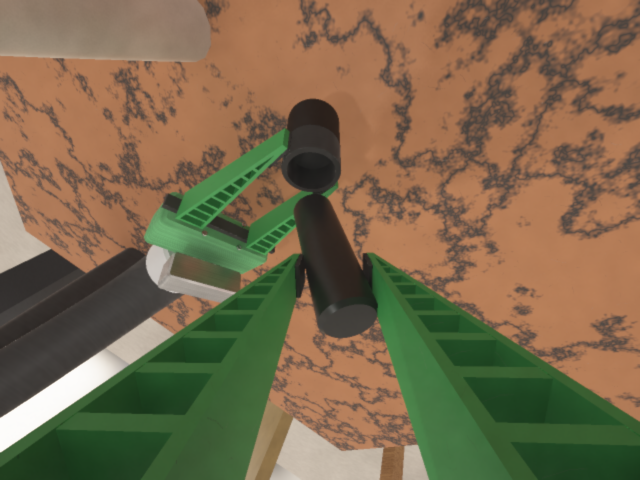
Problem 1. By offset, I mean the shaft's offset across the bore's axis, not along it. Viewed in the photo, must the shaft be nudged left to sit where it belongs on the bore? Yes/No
Yes

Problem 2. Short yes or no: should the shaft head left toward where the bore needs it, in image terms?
Yes

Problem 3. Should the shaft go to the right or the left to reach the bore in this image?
The left

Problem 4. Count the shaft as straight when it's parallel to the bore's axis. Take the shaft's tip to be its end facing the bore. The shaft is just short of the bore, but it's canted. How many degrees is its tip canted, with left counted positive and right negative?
+11°

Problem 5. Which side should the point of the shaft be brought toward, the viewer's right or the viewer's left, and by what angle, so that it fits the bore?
The viewer's right, 11°

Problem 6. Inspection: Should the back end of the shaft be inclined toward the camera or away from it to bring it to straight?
The back end should be inclined 21° away from the camera.

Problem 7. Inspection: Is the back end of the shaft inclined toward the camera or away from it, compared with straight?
The back end is inclined 21° toward the camera.

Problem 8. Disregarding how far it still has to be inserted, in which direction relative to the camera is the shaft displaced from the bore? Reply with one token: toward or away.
away

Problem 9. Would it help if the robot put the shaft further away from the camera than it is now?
No

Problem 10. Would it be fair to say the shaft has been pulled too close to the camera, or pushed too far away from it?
pushed
